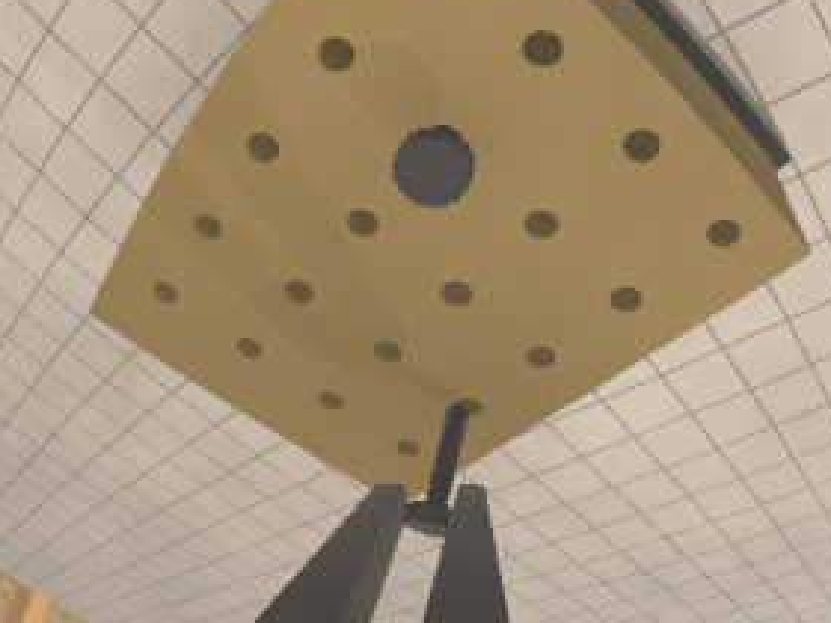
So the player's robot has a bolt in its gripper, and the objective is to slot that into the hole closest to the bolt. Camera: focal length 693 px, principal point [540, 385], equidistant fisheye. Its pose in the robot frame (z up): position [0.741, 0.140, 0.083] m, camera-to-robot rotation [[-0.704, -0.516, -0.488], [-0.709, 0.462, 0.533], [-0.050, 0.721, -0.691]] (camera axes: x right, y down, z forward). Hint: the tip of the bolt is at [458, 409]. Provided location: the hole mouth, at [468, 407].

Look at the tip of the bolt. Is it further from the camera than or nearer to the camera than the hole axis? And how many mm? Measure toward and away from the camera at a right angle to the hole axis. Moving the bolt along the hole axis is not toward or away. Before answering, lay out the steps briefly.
Leading end at [458, 409], hole at [468, 407]
Gap along the axis ≈ 1.8 mm
Pushed straight in, it lands at [460, 401]
Its miss has a component of 3.7 px nearer to the camera
Scale that way ≈ 3.82 px/mm
Offset = 3.7 / 3.82 = 1.0 mm
Answer: 1.0 mm nearer
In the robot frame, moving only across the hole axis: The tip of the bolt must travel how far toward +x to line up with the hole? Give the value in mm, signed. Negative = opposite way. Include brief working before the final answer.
Move to the right ≈ 1.5 mm, along [-0.83, -0.56, 0.00]
Move further from the camera ≈ 1.0 mm, along [-0.56, 0.83, 0.00]
x: 1.5 × -0.83 + 1.0 × -0.56 = -1.8 mm
Answer: -1.8
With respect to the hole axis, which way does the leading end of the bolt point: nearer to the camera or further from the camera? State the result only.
Nearer
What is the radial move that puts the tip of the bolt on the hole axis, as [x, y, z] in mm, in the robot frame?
[-1.8, -0.1, 0.0]
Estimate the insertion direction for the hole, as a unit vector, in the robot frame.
[0.00, 0.00, -1.00]
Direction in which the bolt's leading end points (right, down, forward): [0.17, -0.89, 0.43]
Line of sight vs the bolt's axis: 68 deg
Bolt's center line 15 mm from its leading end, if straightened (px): [446, 480]
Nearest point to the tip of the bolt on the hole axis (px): [467, 414]
